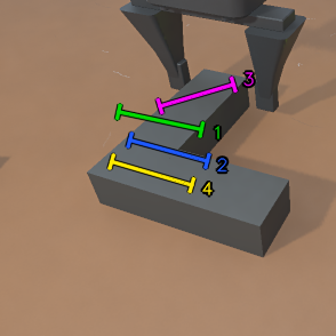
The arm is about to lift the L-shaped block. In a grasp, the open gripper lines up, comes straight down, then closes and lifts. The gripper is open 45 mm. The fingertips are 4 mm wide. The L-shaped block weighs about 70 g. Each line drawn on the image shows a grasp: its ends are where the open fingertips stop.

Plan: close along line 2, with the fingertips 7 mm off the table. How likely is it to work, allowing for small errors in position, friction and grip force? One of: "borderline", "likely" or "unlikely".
likely
